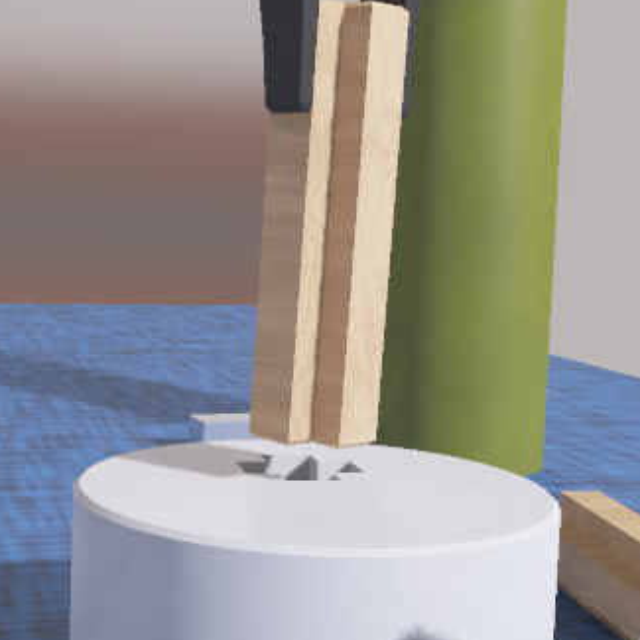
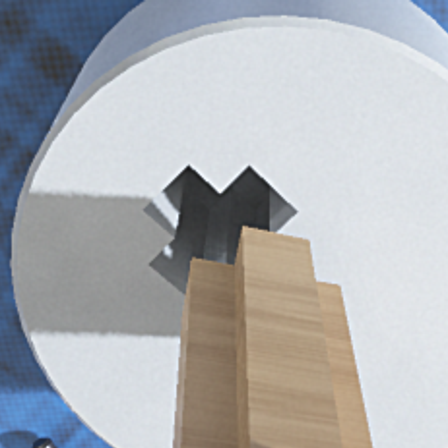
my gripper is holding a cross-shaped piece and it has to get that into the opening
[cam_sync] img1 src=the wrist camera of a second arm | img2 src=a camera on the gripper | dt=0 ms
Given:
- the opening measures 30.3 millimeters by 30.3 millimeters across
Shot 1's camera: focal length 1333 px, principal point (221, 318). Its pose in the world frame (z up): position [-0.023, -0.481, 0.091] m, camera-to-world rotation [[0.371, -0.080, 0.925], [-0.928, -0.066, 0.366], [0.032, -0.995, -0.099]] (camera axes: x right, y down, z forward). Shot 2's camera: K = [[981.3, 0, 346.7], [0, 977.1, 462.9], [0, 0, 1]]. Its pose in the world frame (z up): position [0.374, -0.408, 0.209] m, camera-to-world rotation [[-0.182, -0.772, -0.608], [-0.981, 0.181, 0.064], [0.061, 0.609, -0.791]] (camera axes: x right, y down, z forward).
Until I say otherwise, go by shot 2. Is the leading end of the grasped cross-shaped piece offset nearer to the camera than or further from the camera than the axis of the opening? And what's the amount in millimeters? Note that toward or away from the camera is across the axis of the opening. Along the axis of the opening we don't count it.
7.5 mm further
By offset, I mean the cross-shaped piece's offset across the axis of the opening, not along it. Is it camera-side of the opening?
No.
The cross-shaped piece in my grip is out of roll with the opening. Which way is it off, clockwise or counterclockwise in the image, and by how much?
Counterclockwise, by 33°.
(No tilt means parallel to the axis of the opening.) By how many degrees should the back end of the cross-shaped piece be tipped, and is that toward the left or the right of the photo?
2°, toward the left.
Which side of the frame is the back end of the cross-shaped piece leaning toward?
Right
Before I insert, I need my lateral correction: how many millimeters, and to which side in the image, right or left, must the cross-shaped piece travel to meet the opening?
8.4 mm, left
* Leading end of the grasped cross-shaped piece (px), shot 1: (311, 435)
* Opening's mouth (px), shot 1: (299, 467)
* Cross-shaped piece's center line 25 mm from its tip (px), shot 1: (318, 334)
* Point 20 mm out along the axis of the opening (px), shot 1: (302, 388)
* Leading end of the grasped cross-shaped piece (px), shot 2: (260, 297)
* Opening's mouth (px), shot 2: (222, 238)
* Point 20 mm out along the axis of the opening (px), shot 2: (217, 283)
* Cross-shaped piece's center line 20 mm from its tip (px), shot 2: (263, 348)
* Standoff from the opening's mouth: 10.2 mm
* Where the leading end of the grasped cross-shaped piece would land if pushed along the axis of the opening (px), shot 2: (261, 274)
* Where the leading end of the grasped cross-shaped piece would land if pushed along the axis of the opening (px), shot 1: (309, 476)
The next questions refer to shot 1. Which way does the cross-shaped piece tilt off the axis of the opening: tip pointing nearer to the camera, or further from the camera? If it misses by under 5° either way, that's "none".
none
